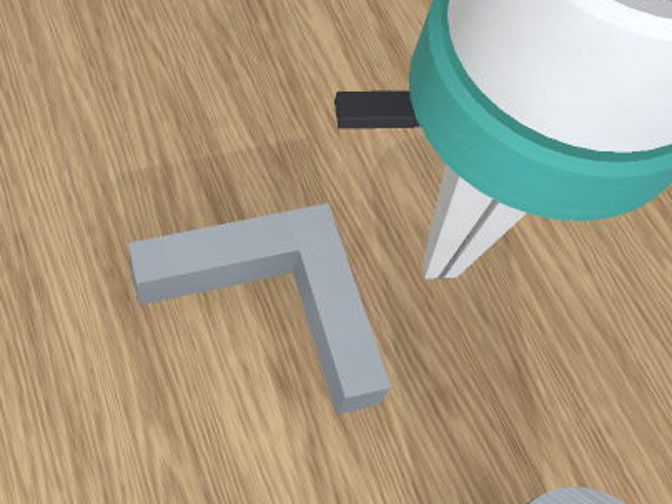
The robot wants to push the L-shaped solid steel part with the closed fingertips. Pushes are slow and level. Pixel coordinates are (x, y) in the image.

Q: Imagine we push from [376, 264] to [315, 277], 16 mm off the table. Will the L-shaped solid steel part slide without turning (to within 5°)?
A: Yes.
